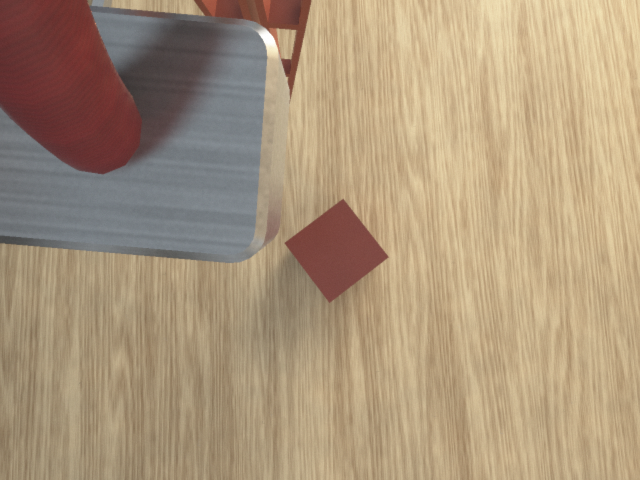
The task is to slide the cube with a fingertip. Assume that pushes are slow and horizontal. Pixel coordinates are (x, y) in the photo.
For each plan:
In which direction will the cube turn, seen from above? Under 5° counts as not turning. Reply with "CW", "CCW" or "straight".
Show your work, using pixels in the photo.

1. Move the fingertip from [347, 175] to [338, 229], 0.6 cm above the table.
Center of mass: [335, 252]
The line of the push goes through the center of mass.
That leaves almost no lever to turn it.
Answer: straight
